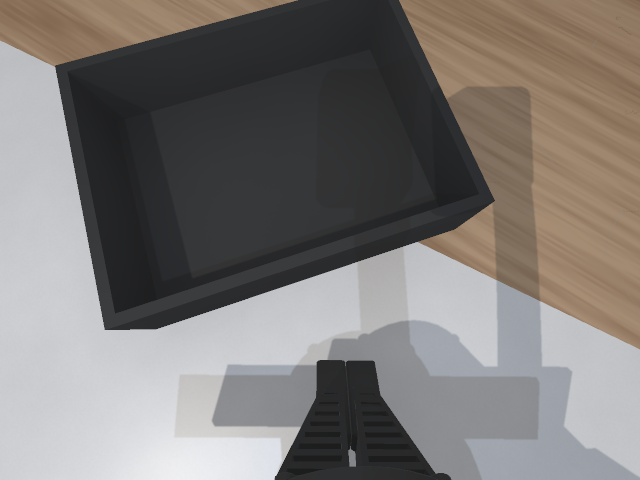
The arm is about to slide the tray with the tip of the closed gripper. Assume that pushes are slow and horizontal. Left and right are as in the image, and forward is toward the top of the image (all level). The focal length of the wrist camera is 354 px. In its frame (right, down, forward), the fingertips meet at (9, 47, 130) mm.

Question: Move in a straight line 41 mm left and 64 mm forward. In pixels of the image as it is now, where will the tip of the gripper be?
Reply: (243, 203)

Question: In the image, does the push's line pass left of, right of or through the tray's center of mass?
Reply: Left of it

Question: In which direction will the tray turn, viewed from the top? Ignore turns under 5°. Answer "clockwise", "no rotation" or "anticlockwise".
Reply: clockwise
